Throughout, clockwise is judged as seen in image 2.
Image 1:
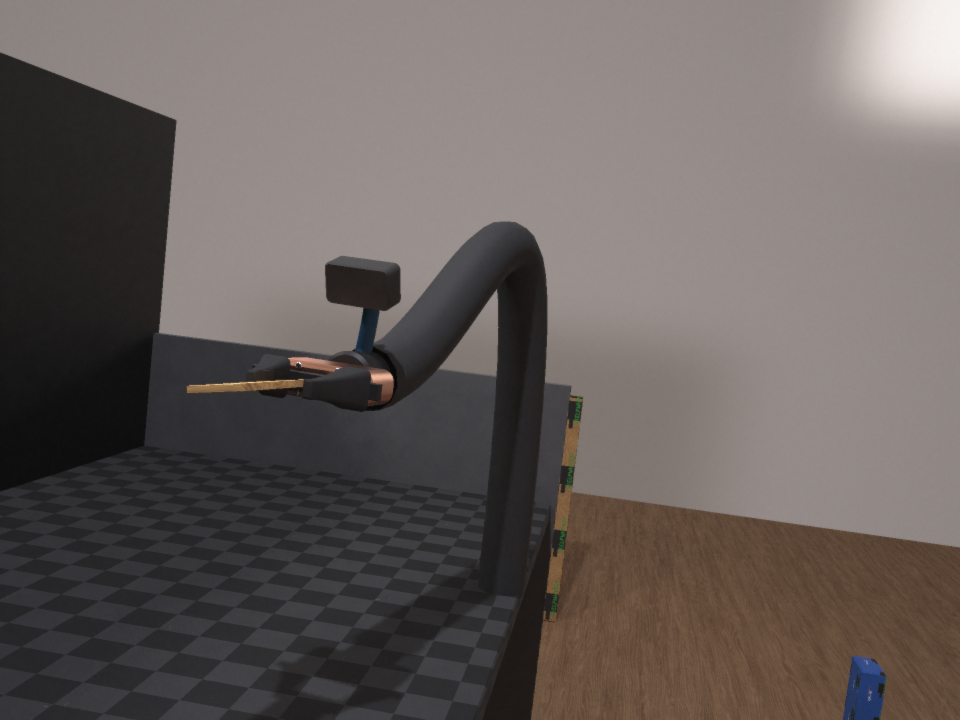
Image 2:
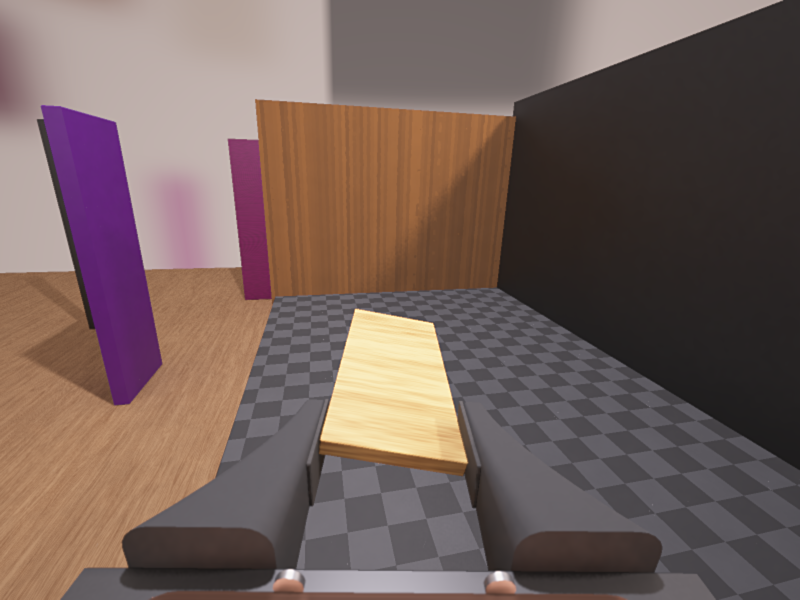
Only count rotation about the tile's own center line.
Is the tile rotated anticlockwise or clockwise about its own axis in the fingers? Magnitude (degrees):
Clockwise, 10.3°
